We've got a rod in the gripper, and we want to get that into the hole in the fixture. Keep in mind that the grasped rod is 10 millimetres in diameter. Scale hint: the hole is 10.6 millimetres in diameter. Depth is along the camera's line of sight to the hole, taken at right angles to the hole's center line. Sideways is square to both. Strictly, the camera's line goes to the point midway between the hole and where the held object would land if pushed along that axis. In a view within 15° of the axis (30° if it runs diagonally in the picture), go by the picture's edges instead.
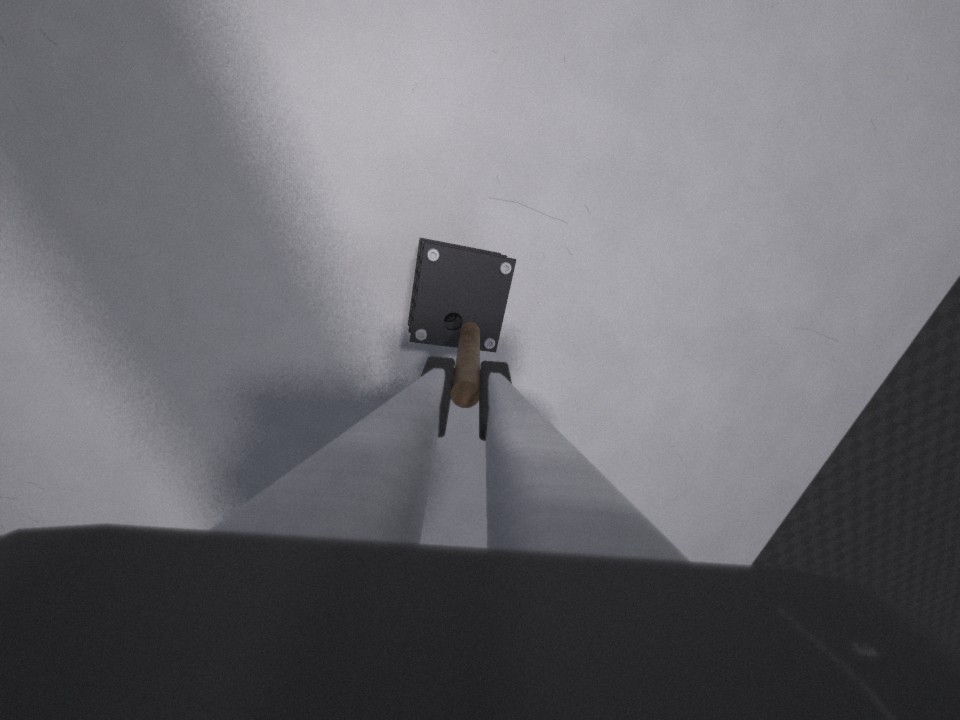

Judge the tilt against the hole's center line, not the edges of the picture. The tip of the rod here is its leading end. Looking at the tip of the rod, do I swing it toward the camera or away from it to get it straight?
Toward
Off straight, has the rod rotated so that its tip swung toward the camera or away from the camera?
Away from the camera
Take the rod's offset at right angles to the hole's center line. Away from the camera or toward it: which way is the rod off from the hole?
away
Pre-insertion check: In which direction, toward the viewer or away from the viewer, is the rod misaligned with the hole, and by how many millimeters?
Away from the viewer, 4.9 mm
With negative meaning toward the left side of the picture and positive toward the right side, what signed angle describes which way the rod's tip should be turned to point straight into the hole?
-9°
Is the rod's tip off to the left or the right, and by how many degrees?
The right, 9°
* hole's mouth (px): (453, 321)
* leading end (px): (470, 331)
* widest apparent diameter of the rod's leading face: 19 px
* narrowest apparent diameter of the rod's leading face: 18 px
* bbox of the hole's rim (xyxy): [443, 312, 462, 330]
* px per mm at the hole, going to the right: 1.8
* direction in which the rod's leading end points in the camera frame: [0.00, -0.34, 0.94]
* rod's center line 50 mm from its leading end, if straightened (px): (492, 365)
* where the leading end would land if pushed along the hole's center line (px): (465, 324)
